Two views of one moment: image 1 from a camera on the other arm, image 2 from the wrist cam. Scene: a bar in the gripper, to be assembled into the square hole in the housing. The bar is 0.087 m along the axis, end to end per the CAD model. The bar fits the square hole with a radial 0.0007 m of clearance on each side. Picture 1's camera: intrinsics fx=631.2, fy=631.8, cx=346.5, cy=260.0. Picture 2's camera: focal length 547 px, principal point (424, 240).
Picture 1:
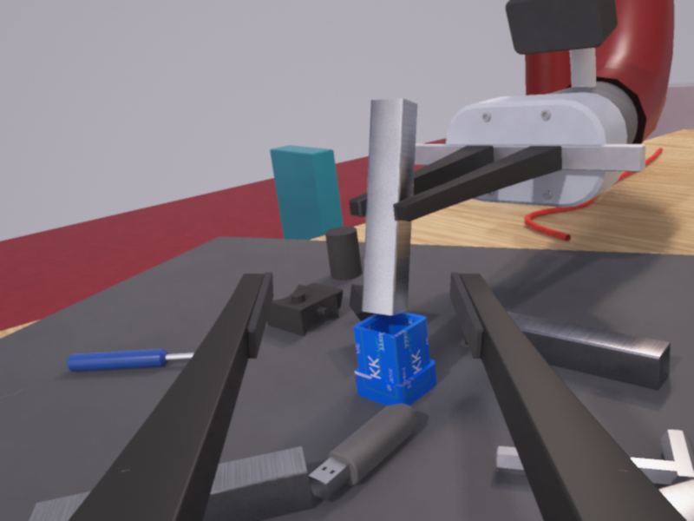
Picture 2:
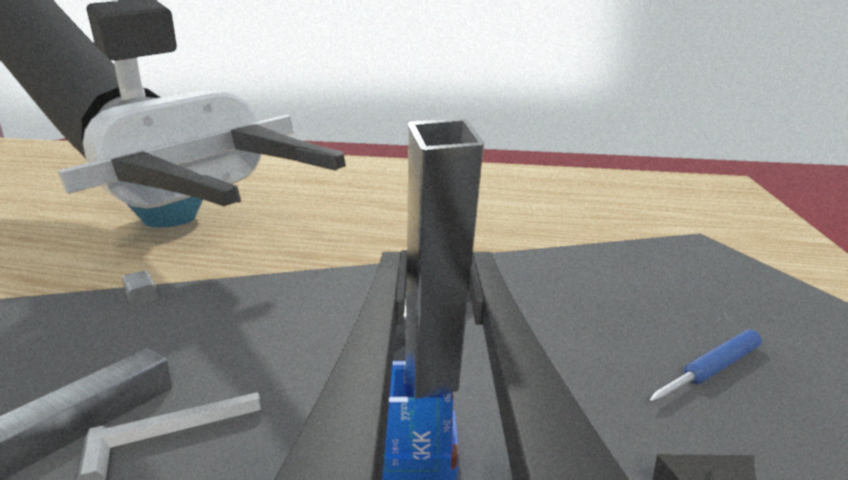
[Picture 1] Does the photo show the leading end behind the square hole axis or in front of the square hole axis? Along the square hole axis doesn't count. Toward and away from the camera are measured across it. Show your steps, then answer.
Picture 1: leading end at (384, 310), square hole at (389, 322)
Picture 2: leading end at (431, 376), square hole at (418, 380)
Let g be the gap along the axis, d the offset away from picture 1's camera, and s the offset to the right in picture 1
s ≈ -1.6 mm
In picture 1 it looks 4.9 mm out along the axis: 0.91 g + 0.41 d = 4.9
In picture 2 it looks 1.1 mm out along the axis: 0.82 g - 0.43 d - 0.37 s = 1.1
Solving: g = 3.2 mm, d = 4.9 mm
Final answer: behind

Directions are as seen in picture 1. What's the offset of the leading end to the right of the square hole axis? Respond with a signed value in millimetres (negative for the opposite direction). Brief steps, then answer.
Leading end at (384, 310), square hole at (389, 322)
Gap along the axis ≈ 3.2 mm
Pushed straight in, it lands at (385, 317)
Its miss has a component of 3.7 px to the left
Scale that way ≈ 2.37 px/mm
Offset = 3.7 / 2.37 = 1.6 mm
Final answer: -1.6

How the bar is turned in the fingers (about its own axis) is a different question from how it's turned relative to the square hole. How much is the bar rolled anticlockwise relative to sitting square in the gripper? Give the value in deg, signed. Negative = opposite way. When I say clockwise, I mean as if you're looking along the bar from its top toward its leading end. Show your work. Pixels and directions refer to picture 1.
Across its leading end, its midline runs from (369, 308) to (400, 313)
Square in the fingers, that would run from (371, 308) to (398, 313)
So it's rolled about 14° anticlockwise
Final answer: 14

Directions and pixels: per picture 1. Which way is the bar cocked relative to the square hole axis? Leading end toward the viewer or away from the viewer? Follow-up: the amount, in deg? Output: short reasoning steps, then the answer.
If it were straight, the bar would be seen about 67° from end-on
It's seen about 80° from end-on
Its top leans 80 - 67 = 13° away from the viewer, so its leading end points toward the viewer
Final answer: toward, 13°

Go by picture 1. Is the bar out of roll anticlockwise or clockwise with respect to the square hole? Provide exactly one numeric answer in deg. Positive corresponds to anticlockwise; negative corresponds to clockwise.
14

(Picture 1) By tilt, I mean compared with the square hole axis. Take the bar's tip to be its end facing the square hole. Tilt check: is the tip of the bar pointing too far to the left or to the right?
left

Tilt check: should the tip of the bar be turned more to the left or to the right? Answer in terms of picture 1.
right

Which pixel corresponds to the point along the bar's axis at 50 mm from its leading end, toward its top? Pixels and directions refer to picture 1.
(390, 192)

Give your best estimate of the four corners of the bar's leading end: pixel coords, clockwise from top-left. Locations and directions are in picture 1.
(360, 311), (376, 306), (408, 310), (393, 315)

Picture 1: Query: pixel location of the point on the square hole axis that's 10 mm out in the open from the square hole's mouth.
(387, 299)

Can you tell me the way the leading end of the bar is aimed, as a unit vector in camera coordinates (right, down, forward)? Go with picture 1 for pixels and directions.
[-0.04, 0.99, 0.10]

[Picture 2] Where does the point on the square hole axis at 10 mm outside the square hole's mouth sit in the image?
(418, 354)

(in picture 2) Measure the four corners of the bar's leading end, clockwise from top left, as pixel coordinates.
(404, 363), (447, 356), (459, 390), (414, 399)

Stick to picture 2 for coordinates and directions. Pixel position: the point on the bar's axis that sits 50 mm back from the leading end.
(438, 256)

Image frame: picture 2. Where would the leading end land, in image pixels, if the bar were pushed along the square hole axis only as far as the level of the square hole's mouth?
(431, 385)
